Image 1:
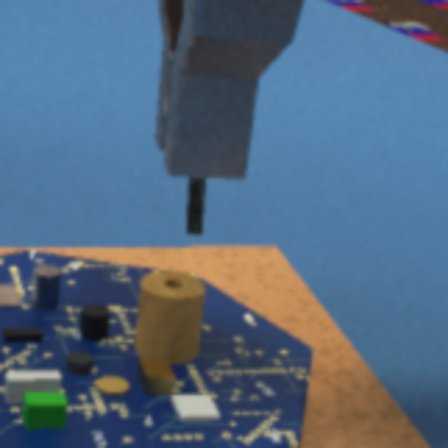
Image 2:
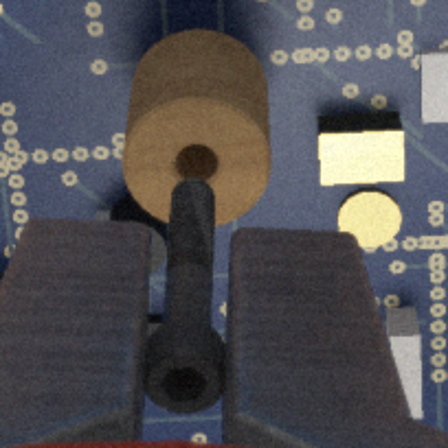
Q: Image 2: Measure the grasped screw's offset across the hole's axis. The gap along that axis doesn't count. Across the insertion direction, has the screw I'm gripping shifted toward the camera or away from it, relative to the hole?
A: It has shifted toward the camera.

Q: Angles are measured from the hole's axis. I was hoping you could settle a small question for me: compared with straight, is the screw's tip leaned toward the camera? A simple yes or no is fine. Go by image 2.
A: Yes

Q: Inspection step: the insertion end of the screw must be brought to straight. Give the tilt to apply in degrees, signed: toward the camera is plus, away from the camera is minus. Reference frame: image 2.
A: -3°

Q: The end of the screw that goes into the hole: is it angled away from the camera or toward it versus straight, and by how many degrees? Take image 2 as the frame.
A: Toward the camera, 3°
